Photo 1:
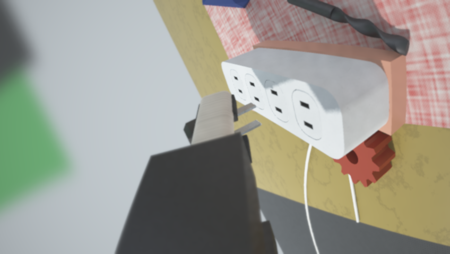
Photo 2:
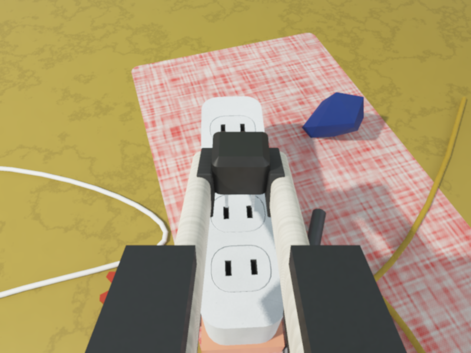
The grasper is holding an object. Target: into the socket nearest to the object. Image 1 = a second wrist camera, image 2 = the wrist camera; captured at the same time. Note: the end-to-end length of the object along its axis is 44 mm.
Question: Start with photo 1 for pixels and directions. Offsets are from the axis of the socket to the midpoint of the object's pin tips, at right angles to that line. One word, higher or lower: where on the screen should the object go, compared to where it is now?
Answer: higher
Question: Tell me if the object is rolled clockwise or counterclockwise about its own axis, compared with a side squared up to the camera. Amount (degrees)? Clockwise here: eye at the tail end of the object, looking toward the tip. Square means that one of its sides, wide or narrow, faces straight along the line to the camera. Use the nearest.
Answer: 30 degrees clockwise
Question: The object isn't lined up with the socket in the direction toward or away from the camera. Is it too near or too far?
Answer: Too near
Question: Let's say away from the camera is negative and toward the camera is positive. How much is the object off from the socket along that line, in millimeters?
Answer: +4.1 mm
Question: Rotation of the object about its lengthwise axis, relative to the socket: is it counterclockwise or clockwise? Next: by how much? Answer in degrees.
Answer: 3 degrees clockwise
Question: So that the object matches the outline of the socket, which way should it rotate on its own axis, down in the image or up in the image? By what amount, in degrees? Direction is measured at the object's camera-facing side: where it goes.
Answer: 3 degrees up
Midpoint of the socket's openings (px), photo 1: (276, 101)
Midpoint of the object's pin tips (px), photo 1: (256, 113)
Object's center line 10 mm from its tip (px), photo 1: (242, 120)
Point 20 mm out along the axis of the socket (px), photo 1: (250, 114)
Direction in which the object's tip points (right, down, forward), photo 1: [0.88, -0.44, 0.19]
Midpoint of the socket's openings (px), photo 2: (237, 212)
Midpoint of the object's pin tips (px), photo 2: (239, 202)
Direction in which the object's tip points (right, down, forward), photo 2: [0.00, 0.58, 0.81]
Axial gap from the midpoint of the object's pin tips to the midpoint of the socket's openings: 17.3 mm
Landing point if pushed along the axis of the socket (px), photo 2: (239, 219)
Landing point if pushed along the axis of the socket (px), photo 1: (279, 102)
